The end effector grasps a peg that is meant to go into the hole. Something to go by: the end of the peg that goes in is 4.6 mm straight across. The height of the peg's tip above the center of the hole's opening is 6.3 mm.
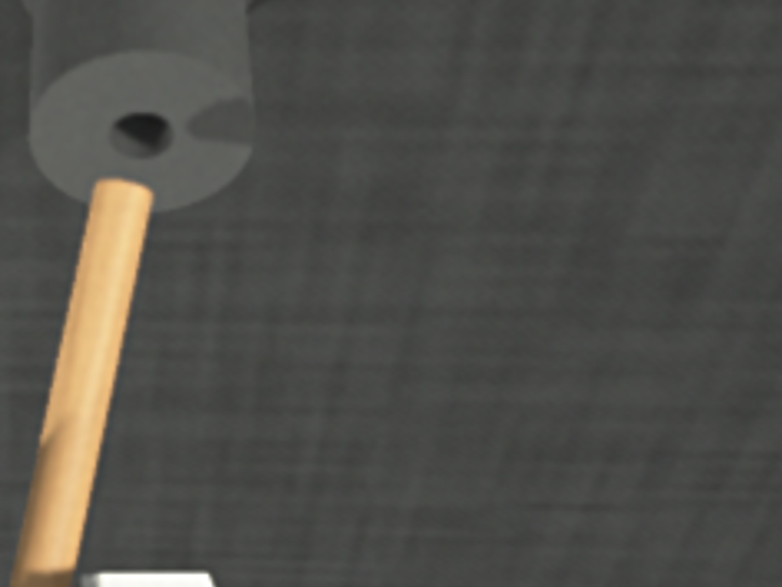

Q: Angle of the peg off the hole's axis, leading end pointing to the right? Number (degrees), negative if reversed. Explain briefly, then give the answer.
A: Leading end at [124, 190]
30 mm back along its center line: [46, 553]
If it were straight, that would be at [127, 498]
The difference has a component of 86.4 px to the left
At about 13.58 px/mm, that's 86.4 / 13.58 = 6.4 mm
Its back end leans asin(6.4 / 30) = 12° that way, so its leading end points to the right
=> +12

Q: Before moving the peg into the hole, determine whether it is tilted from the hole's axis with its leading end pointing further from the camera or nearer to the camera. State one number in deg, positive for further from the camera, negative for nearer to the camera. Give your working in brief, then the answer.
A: If it were straight, the peg would be seen about 46° from end-on
It's seen about 74° from end-on
Its back end leans 74 - 46 = 28° further from the camera, so its leading end points nearer to the camera
=> -28

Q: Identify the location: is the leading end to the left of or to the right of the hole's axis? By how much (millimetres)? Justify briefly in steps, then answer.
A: Leading end at [124, 190], hole at [141, 135]
Gap along the axis ≈ 6.3 mm
Pushed straight in, it lands at [123, 136]
Its miss has a component of 17.8 px to the left
Scale that way ≈ 12.03 px/mm
Offset = 17.8 / 12.03 = 1.5 mm
=> Left, 1.5 mm
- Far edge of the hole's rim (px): [141, 159]
